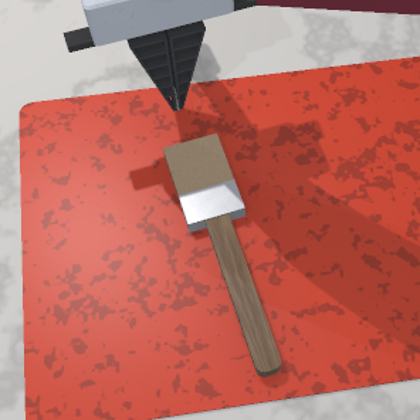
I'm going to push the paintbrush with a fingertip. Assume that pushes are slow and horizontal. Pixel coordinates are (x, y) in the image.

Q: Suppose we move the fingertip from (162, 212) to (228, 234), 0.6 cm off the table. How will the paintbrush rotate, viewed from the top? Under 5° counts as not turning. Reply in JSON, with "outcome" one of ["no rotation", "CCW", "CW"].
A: {"outcome": "no rotation"}
